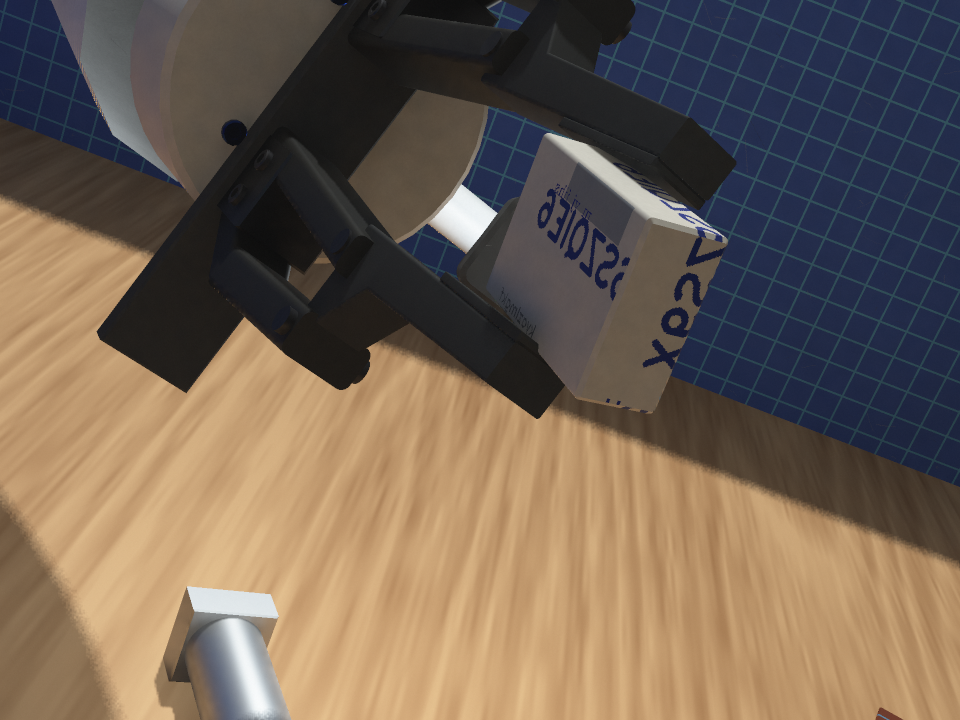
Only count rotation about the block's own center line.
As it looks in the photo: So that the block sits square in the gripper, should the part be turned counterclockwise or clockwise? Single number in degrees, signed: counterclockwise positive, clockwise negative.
-22.2
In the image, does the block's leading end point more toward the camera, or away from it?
toward
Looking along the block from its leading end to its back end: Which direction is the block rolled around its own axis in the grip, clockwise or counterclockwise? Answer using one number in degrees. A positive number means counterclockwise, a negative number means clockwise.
22.2
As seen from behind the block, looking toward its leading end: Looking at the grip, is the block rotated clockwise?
yes
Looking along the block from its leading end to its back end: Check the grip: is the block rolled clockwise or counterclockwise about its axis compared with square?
counterclockwise
